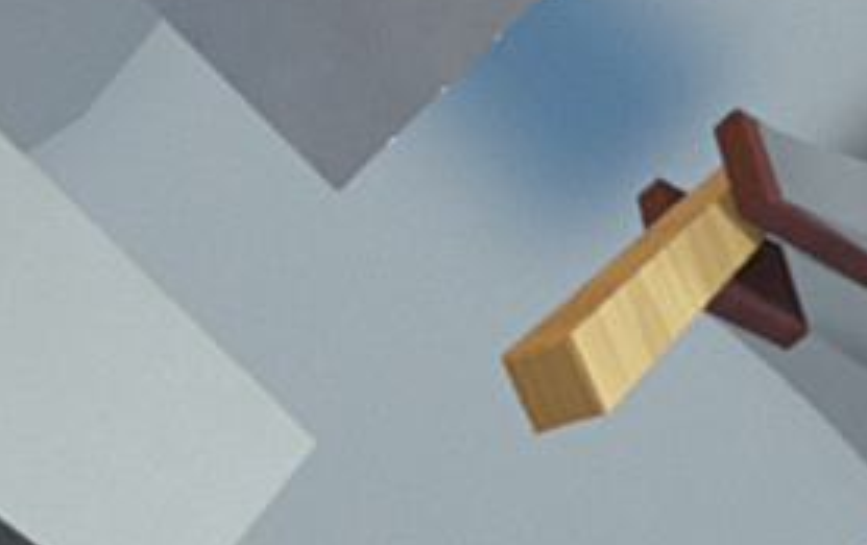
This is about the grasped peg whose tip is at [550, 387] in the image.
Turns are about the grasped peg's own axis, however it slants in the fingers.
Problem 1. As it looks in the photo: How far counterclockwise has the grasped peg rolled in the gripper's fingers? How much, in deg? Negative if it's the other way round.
-20

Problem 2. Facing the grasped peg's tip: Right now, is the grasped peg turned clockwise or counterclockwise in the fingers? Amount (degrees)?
clockwise, 20 deg

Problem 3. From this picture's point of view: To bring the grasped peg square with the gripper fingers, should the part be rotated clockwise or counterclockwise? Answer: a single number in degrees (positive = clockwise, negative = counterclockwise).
-20

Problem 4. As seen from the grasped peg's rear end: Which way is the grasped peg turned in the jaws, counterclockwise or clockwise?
counterclockwise
